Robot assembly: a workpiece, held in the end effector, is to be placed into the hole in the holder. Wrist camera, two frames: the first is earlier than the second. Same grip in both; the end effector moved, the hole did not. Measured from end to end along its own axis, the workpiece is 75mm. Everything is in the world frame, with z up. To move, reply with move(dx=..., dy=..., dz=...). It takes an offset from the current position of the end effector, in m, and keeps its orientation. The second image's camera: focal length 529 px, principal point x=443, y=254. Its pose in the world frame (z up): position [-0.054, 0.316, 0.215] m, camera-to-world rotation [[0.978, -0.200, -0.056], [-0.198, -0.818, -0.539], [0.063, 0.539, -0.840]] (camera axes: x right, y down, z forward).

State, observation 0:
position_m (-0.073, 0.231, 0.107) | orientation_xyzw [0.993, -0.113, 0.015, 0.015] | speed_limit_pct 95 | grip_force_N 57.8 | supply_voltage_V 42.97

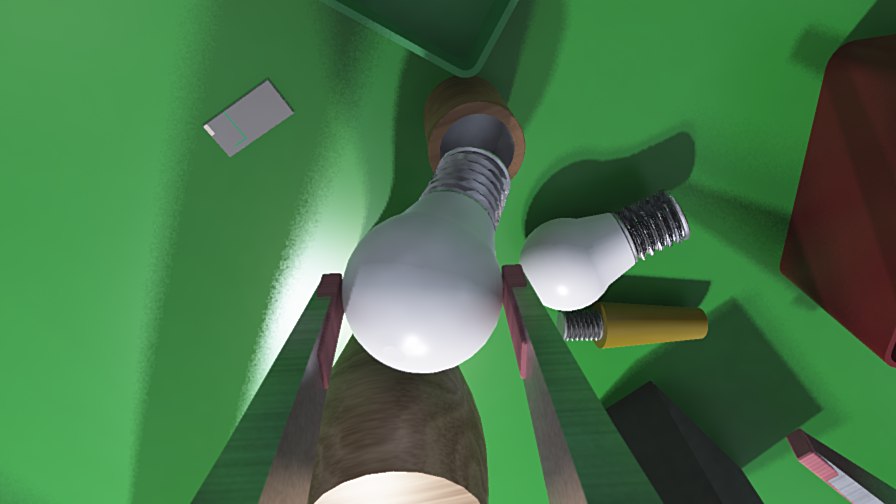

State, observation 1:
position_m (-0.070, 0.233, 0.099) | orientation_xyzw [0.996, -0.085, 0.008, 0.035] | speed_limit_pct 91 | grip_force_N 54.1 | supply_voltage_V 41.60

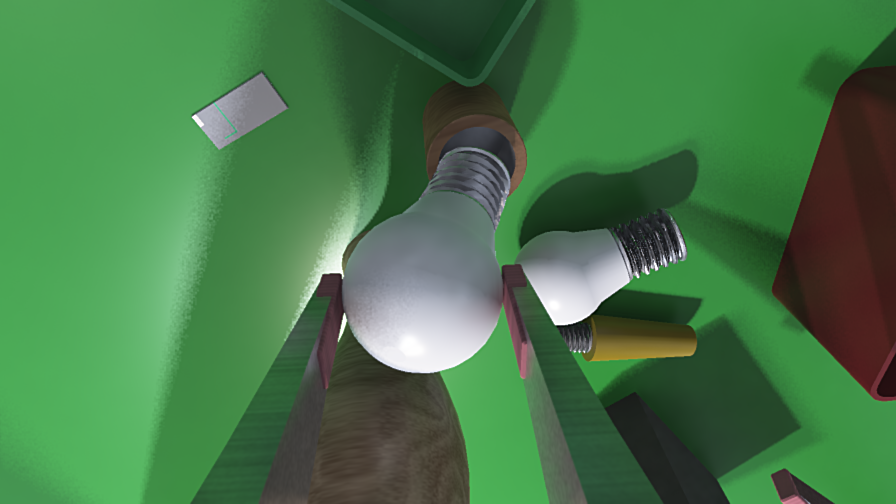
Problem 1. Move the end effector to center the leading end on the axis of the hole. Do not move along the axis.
move(dx=0.002, dy=0.001, dz=0.000)
